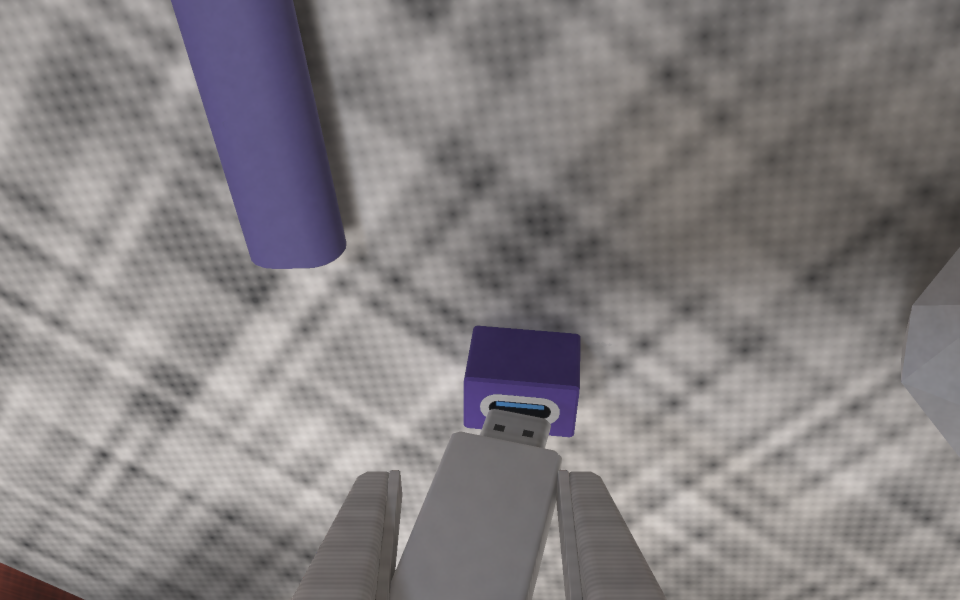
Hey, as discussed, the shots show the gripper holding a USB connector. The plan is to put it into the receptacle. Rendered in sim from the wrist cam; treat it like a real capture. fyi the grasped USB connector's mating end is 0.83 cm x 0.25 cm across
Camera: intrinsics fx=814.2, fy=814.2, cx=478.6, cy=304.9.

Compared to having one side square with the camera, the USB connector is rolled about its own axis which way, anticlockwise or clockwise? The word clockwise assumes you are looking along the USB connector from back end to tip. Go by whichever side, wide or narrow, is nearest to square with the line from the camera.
anticlockwise
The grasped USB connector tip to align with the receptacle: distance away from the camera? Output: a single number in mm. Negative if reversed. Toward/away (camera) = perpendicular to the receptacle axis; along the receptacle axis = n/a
5.2
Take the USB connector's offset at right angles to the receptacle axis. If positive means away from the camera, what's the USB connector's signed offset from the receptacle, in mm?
-5.2 mm
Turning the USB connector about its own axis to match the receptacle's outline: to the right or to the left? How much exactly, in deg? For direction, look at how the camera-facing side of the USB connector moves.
right, 1°
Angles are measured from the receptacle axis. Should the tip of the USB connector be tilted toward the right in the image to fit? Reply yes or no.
no
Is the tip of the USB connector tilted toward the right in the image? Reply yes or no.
yes
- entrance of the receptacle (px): [519, 409]
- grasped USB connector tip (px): [519, 419]
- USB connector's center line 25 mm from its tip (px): [465, 585]
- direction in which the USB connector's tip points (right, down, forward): [0.26, -0.59, 0.76]
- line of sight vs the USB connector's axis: 47°
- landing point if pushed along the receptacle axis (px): [523, 382]
